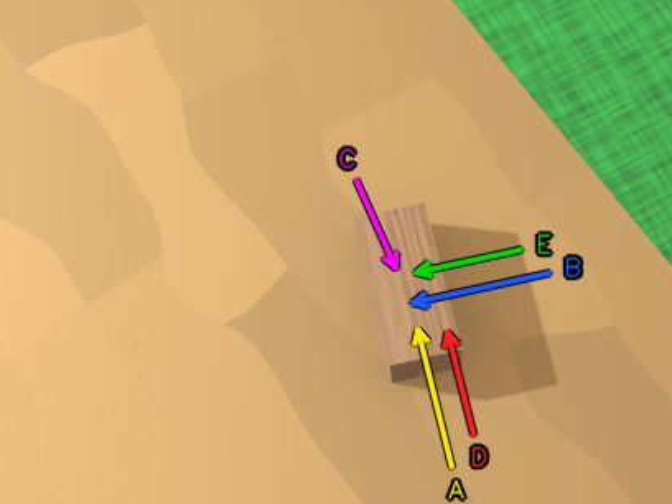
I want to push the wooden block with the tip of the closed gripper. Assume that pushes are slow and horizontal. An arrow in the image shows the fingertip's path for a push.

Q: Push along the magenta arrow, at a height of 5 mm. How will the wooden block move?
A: It slides along with almost no turn.

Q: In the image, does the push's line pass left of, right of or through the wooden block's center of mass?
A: Through it

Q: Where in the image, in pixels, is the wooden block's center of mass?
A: [408, 292]

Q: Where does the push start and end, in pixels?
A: From [356, 180] to [395, 267]
